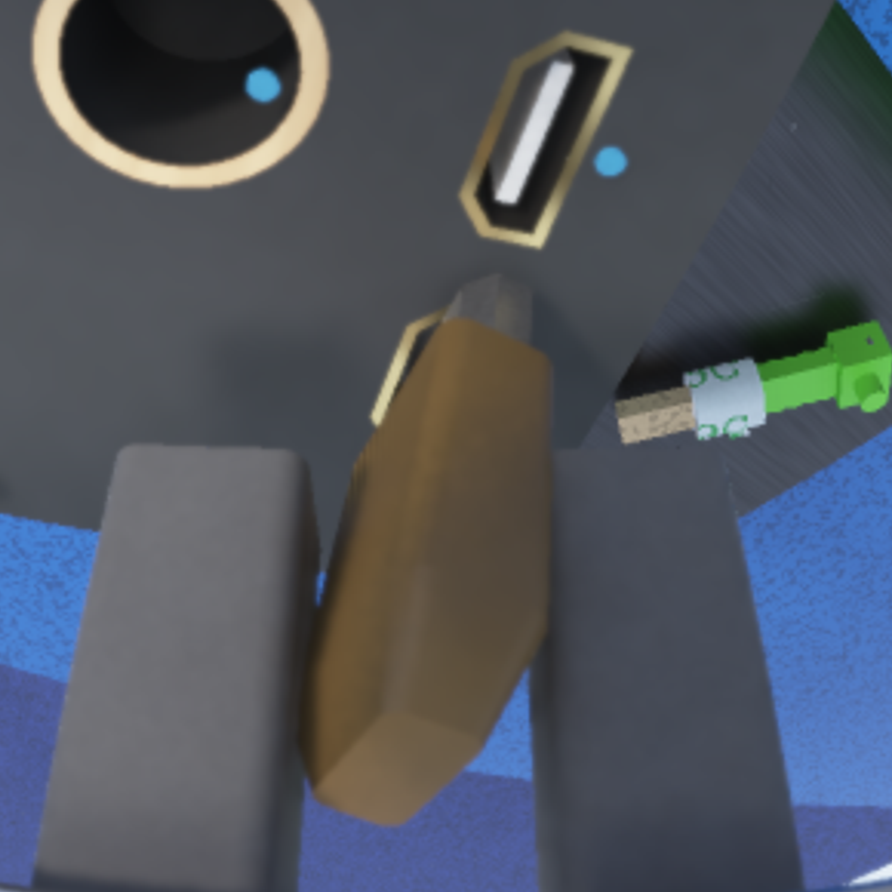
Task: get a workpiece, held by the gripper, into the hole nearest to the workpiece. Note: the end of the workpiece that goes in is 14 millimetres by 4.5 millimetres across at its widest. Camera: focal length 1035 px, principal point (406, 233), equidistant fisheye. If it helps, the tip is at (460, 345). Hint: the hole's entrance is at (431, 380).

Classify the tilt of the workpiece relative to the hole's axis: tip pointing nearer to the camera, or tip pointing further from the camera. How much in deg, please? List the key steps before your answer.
If it were straight, the workpiece would be seen about 46° from end-on
It's seen about 34° from end-on
Its tail end leans 46 - 34 = 12° nearer to the camera, so its tip points further from the camera
Answer: Further, 12°
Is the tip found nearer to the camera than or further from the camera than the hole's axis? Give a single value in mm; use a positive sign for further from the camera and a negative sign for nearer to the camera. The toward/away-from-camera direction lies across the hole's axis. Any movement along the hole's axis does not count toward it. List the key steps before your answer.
Tip at (460, 345), hole at (431, 380)
Gap along the axis ≈ 1.4 mm
Pushed straight in, it lands at (459, 332)
Its miss has a component of 45.2 px nearer to the camera
Scale that way ≈ 8.97 px/mm
Offset = 45.2 / 8.97 = 5.0 mm
Answer: -5.0
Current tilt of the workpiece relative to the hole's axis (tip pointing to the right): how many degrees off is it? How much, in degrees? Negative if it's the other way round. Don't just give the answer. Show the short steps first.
Tip at (460, 345)
30 mm back along its center line: (410, 665)
If it were straight, that would be at (501, 724)
The difference has a component of 83.3 px to the left
At about 18.74 px/mm, that's 83.3 / 18.74 = 4.4 mm
Its tail end leans asin(4.4 / 30) = 8° that way, so its tip points to the right
Answer: 8
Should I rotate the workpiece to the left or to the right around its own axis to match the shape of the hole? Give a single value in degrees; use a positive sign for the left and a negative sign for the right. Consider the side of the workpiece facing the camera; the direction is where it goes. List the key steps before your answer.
Across its tip, its midline runs from (433, 332) to (487, 357)
Matched to the hole, that would run from (431, 336) to (489, 354)
So it's rolled about 9° to the right
Answer: 9
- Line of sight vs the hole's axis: 48°
